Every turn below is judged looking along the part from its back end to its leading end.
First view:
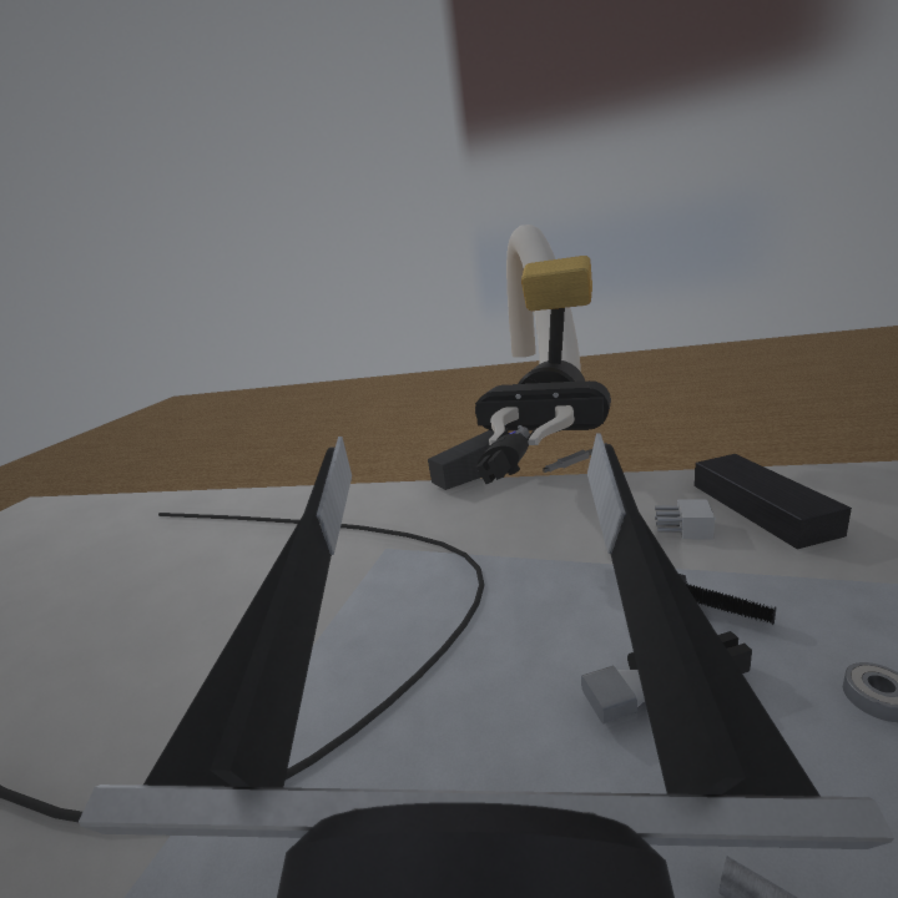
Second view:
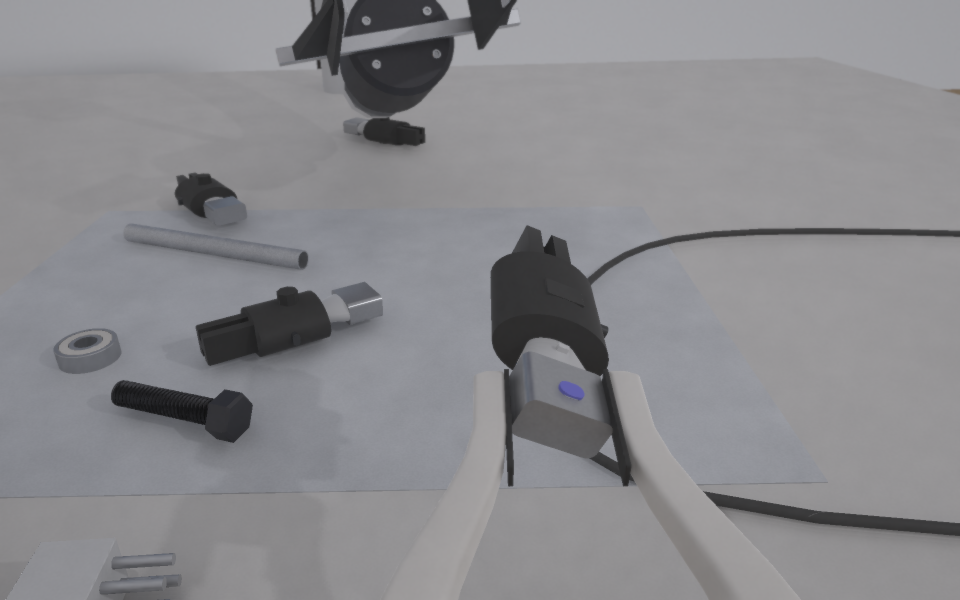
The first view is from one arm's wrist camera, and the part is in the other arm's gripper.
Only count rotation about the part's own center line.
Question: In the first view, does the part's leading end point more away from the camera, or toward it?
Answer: Toward
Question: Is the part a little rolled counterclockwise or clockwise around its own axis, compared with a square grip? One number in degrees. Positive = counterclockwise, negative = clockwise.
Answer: -24
